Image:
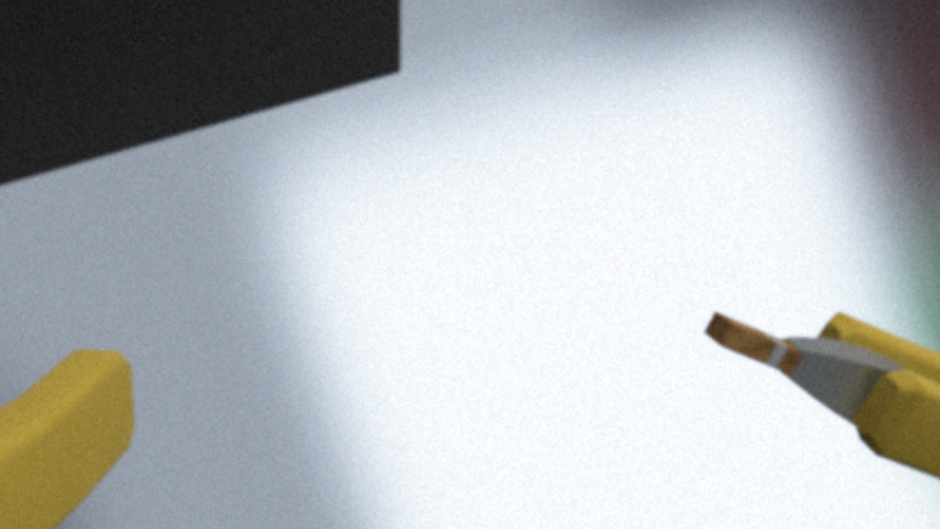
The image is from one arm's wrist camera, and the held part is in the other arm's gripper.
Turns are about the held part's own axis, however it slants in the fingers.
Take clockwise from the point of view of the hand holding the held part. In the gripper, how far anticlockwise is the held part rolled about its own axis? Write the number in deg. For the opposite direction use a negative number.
-5.4
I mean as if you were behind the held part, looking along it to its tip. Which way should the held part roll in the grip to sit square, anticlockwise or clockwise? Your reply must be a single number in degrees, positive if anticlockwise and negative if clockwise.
5.4
